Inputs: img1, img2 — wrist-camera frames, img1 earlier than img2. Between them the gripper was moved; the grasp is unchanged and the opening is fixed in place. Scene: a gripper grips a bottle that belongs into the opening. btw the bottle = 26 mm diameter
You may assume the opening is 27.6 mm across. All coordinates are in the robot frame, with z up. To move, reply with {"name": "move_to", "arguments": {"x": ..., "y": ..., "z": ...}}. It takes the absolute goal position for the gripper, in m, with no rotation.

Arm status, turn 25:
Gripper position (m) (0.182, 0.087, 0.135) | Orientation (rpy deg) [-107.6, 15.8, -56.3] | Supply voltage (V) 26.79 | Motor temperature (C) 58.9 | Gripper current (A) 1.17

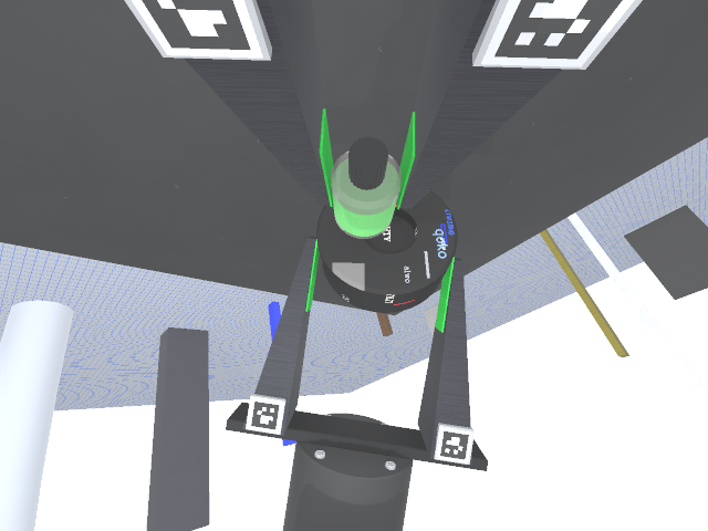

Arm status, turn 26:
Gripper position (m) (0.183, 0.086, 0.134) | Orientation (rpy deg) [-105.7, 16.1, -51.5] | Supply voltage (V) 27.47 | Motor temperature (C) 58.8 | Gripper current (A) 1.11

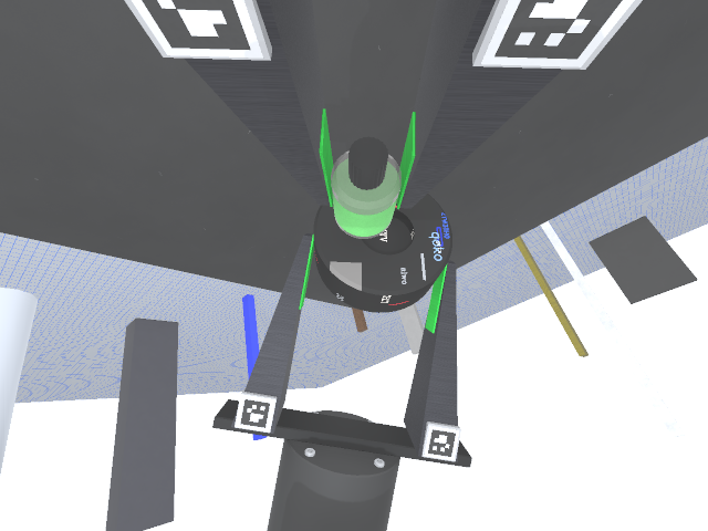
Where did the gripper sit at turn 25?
(0.182, 0.087, 0.135)
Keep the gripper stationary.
{"name": "move_to", "arguments": {"x": 0.183, "y": 0.086, "z": 0.134}}
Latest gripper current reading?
1.11 A
